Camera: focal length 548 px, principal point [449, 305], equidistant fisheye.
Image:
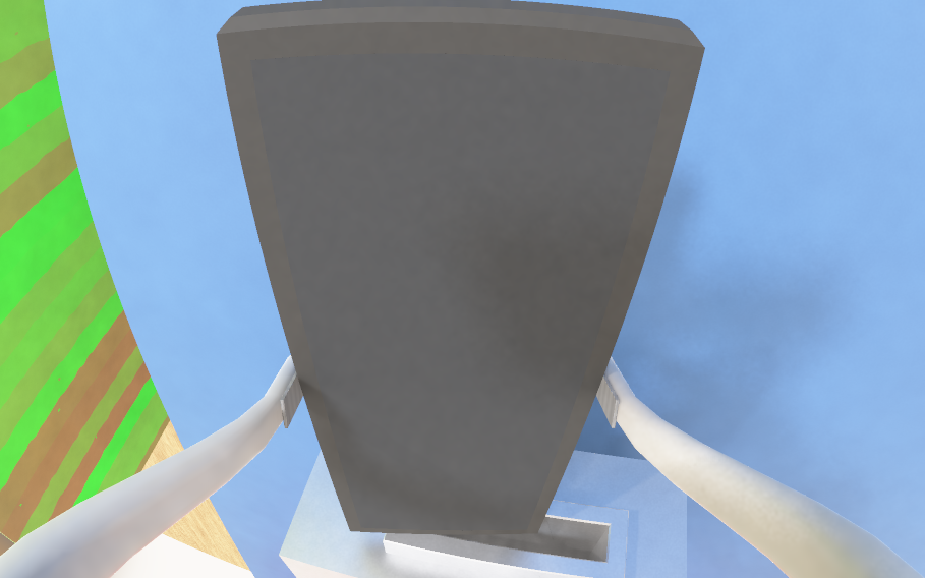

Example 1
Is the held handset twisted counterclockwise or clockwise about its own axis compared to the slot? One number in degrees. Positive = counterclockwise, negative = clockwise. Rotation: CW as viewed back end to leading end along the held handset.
12

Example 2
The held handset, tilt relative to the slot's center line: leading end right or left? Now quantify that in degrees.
1 degree left

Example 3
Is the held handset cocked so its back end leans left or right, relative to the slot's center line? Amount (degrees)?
1 degree right

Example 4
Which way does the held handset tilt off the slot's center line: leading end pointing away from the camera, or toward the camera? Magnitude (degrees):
1 degree away

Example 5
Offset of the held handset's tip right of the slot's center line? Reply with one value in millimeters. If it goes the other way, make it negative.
-20

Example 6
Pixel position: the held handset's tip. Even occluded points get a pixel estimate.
[444, 524]

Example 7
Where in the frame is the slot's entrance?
[510, 528]

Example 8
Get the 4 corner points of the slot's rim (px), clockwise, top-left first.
[417, 492], [609, 524], [606, 561], [408, 527]

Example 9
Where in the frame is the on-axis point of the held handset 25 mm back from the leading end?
[445, 489]

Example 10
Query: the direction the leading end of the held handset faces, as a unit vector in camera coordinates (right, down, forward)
[-0.02, 0.70, 0.71]

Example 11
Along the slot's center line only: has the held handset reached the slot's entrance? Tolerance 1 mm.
Yes

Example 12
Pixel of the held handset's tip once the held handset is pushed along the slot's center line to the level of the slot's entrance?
[444, 525]

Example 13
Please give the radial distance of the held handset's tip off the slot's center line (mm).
20
